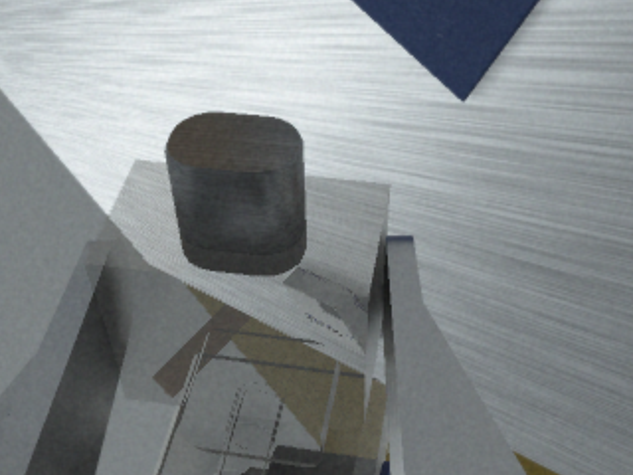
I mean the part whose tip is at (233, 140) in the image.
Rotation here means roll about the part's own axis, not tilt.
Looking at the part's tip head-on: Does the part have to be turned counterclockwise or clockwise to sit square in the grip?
Counterclockwise
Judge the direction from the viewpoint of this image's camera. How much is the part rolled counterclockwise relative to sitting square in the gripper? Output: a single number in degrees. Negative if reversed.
-9
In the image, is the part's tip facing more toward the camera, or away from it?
Toward
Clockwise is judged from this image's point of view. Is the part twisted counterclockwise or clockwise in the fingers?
Clockwise
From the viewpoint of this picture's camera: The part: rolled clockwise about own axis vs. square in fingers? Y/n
Yes
